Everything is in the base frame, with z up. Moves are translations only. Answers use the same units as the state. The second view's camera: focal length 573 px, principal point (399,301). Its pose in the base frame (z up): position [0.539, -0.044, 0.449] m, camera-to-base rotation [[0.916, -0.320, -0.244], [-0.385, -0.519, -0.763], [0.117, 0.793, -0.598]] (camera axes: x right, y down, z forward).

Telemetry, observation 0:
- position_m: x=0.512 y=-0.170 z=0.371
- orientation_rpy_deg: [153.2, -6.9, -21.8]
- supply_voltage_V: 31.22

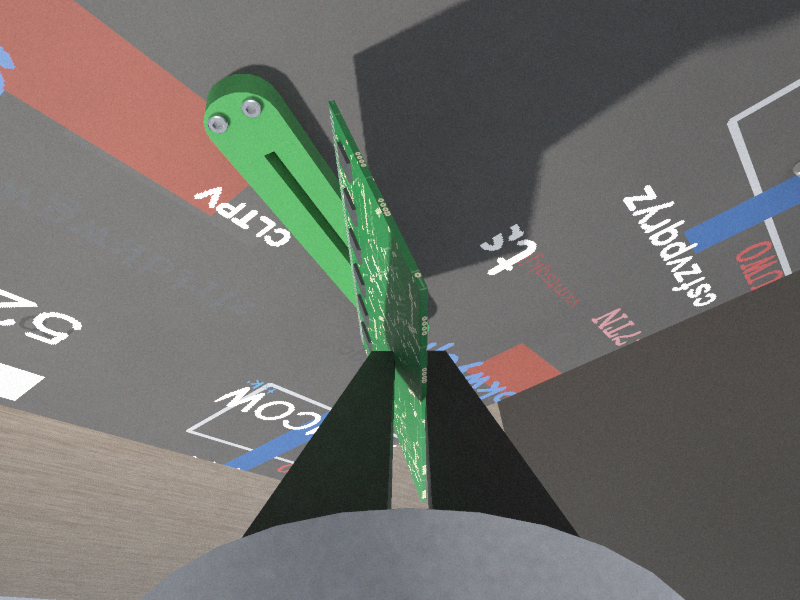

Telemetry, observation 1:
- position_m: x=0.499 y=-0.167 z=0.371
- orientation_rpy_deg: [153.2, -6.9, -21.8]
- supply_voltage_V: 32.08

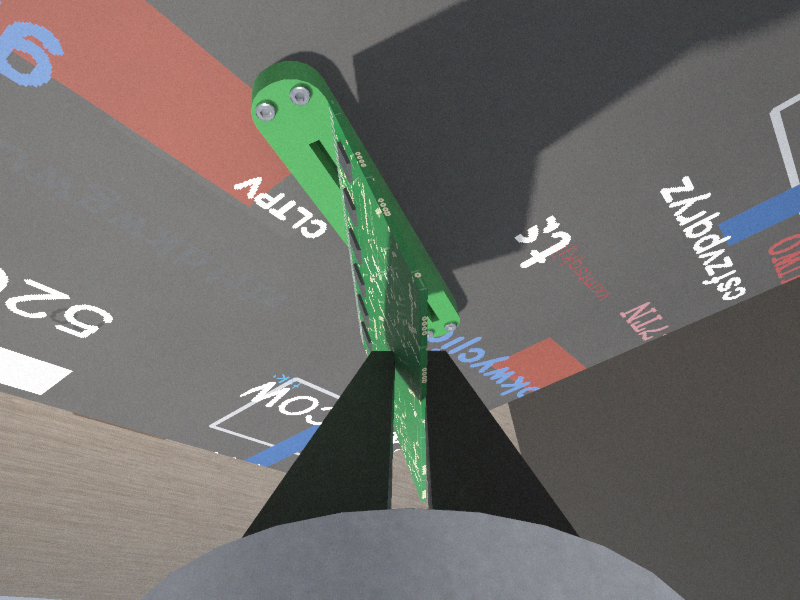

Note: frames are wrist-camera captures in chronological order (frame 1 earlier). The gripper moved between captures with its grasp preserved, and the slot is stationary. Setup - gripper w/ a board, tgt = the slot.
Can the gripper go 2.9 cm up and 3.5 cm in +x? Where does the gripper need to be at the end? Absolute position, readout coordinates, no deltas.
x=0.534 y=-0.167 z=0.400

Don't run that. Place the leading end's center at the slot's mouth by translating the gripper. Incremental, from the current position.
x=0.006 y=-0.016 z=-0.008

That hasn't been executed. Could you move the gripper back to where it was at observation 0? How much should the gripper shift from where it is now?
x=0.013 y=-0.003 z=0.000

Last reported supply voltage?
32.08 V
